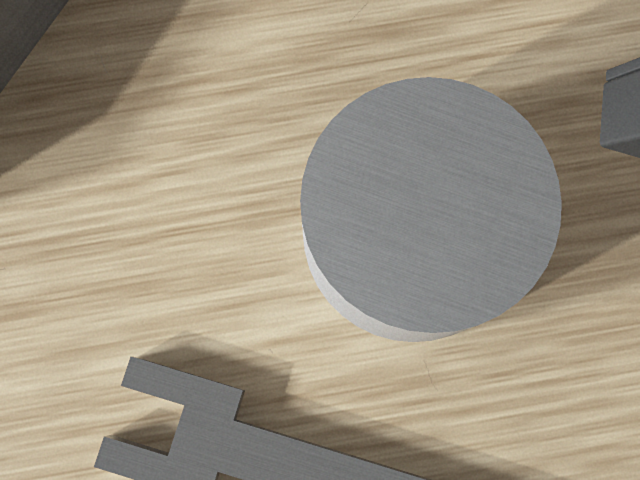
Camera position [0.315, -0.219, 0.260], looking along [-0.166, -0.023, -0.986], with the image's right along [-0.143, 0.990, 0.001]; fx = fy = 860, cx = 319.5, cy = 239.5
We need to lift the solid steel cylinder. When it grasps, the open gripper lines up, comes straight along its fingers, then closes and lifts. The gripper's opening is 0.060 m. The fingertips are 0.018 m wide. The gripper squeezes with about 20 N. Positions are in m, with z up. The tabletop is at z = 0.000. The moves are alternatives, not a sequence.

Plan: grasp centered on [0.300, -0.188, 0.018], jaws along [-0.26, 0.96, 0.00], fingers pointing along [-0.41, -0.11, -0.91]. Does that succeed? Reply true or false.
false

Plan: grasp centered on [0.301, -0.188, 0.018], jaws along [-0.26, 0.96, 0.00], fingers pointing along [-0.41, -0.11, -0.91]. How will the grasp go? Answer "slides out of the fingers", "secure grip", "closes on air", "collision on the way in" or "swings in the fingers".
slides out of the fingers
